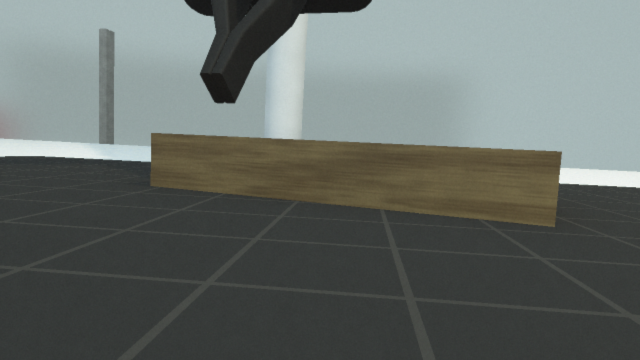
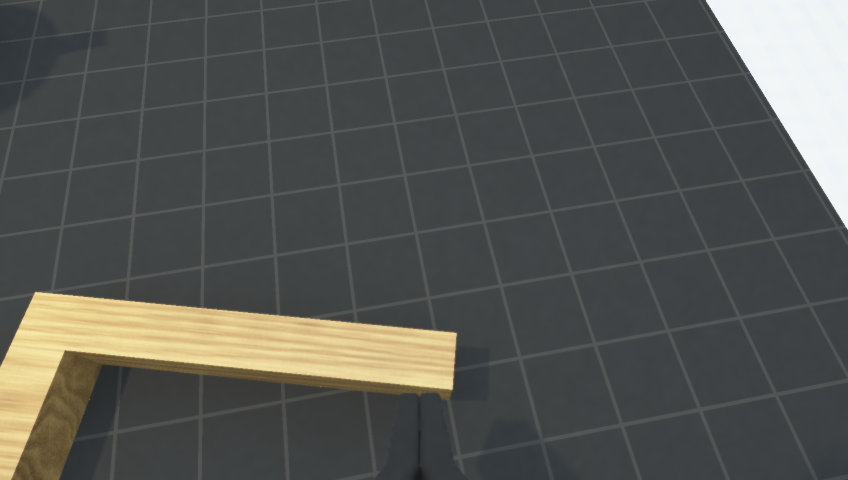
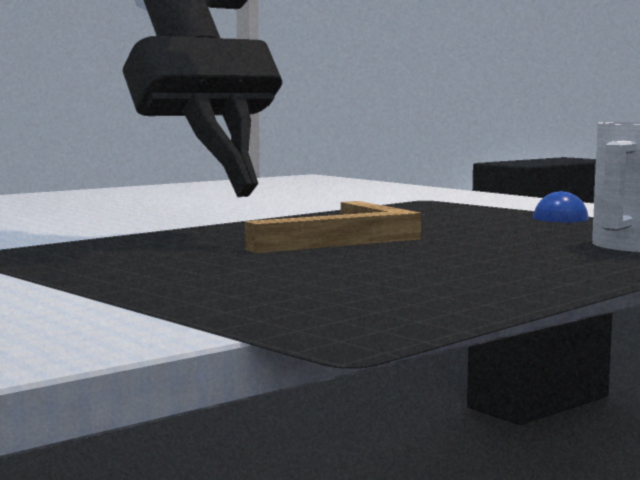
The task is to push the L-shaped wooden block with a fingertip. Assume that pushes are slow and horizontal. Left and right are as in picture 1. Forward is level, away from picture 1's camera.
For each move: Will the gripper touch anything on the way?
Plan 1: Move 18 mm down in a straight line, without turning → No.
